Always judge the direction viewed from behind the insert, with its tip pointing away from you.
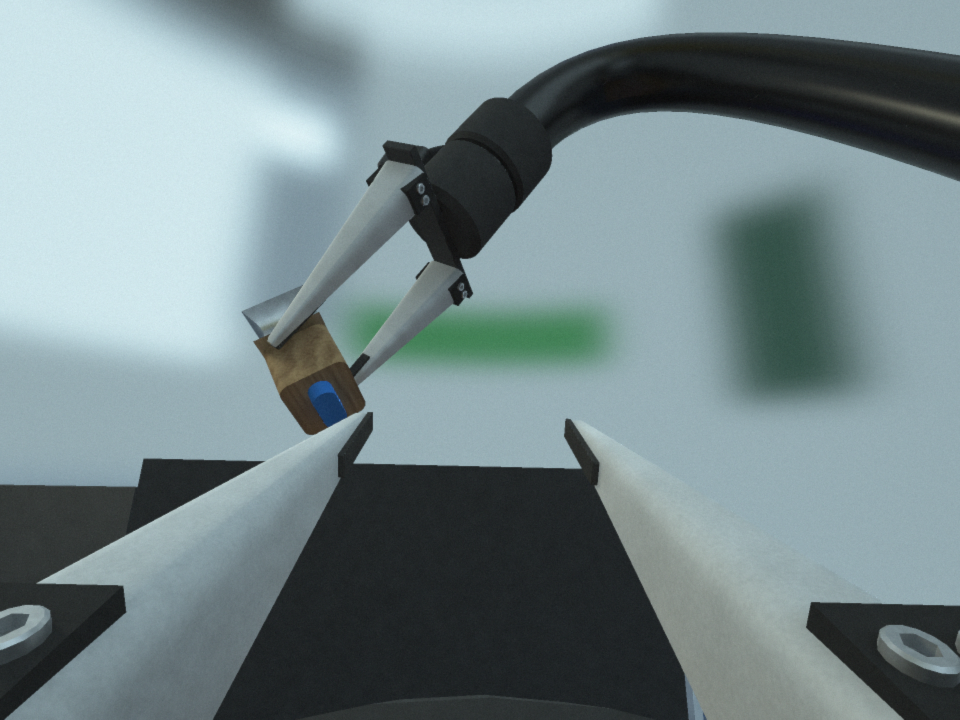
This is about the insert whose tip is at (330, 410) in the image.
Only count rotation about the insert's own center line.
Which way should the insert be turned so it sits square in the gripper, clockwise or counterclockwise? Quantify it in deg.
Clockwise, 10 degrees
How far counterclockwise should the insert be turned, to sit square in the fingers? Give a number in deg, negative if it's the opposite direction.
-10
